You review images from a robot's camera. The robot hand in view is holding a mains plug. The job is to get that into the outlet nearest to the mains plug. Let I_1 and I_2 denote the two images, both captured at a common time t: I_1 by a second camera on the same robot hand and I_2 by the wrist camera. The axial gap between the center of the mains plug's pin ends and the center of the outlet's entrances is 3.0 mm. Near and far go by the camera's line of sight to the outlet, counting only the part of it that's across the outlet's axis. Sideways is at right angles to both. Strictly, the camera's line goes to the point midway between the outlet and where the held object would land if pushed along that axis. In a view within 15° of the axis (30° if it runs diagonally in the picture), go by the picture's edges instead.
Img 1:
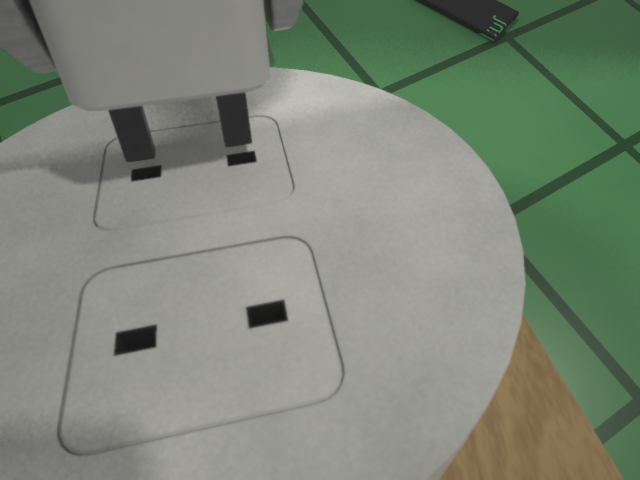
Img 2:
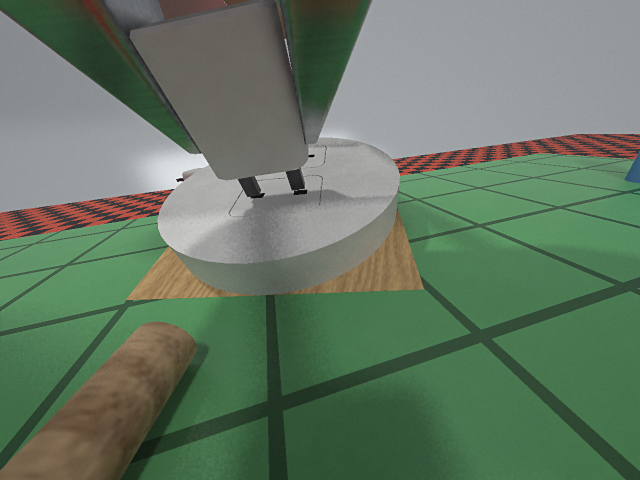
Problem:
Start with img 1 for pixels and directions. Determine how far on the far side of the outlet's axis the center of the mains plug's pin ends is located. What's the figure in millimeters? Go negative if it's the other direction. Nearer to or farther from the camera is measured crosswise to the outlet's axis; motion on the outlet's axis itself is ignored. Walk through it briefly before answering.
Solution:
Img 1: tip at (190, 149), outlet at (194, 165)
Img 2: tip at (276, 191), outlet at (278, 194)
Let g be the gap along the axis, d the offset away from img 1's camera, and s the offset to the right in img 1
s ≈ 0.2 mm
In img 1 it looks 3.7 mm out along the axis: 0.8 g + 0.6 d = 3.7
In img 2 it looks 1.6 mm out along the axis: 0.88 g - 0.46 d + 0.09 s = 1.6
Solving: g = 3.0 mm, d = 2.2 mm
=> +2.2
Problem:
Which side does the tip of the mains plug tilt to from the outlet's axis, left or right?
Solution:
Left
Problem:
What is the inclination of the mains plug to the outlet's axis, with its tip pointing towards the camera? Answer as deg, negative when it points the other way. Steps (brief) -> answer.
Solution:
Tip at (190, 149)
30 mm back along its center line: (157, 8)
If it were straight, that would be at (151, 15)
The difference has a component of 8.2 px away from the camera
At about 2.1 px/mm, that's 8.2 / 2.1 = 3.9 mm
Its tail end leans asin(3.9 / 30) = 7° that way, so its tip points towards the camera
=> +7
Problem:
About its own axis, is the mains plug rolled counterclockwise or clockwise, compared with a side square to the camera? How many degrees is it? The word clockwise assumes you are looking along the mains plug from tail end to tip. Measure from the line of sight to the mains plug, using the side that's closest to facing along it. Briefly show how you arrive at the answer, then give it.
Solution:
Across its tip, its midline runs from (127, 159) to (251, 140)
Square to the camera, that would run from (127, 161) to (250, 139)
So it's rolled about 3° clockwise
=> Clockwise, 3°
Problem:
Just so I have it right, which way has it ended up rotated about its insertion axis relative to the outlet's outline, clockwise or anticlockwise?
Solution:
Anticlockwise
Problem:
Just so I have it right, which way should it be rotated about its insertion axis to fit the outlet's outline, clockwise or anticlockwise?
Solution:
Clockwise
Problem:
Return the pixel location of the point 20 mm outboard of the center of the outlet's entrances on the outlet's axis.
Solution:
(171, 87)
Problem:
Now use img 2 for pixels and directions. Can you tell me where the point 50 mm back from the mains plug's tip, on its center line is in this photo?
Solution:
(223, 62)
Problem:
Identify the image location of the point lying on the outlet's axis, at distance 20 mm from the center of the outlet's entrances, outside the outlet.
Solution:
(266, 154)
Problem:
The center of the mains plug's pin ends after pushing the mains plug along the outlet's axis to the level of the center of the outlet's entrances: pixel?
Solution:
(278, 196)
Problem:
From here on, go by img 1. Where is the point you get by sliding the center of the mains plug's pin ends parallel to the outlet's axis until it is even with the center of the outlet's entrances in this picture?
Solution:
(193, 160)
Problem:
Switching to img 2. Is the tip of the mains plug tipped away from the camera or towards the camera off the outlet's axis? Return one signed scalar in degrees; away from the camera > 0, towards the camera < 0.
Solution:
+7
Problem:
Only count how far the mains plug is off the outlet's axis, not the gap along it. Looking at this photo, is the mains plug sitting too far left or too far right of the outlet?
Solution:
It's sitting too far left.
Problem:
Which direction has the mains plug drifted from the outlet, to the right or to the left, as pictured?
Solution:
It has drifted to the left.
